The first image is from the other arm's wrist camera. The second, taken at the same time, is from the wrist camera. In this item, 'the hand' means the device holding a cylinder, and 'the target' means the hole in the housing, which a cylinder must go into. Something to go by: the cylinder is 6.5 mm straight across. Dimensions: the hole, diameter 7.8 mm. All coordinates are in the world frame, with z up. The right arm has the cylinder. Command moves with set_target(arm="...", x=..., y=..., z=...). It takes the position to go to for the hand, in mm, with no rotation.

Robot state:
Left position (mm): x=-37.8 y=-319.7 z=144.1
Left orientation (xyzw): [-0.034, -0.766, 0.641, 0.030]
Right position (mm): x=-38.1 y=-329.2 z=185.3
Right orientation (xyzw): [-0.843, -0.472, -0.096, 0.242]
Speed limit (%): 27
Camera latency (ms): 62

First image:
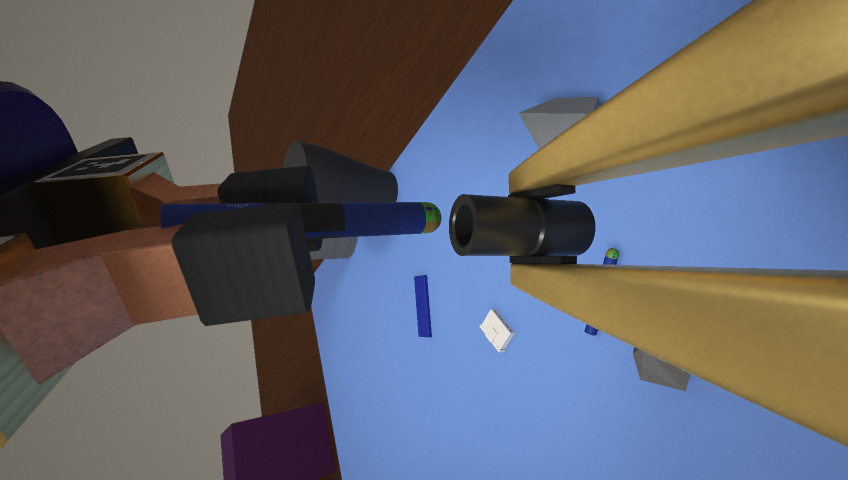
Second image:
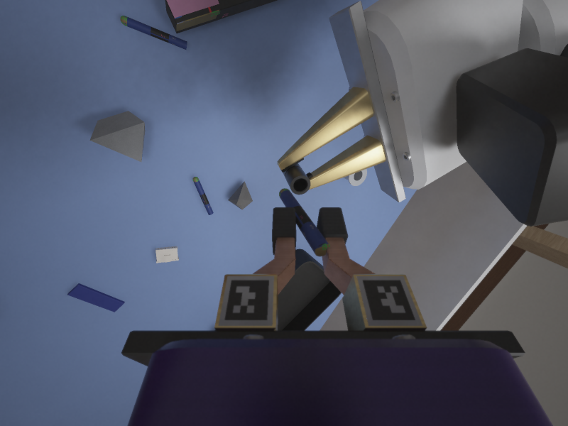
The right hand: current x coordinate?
-38.1 mm

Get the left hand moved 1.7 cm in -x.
set_target(arm="left", x=-54.8, y=-319.7, z=144.1)
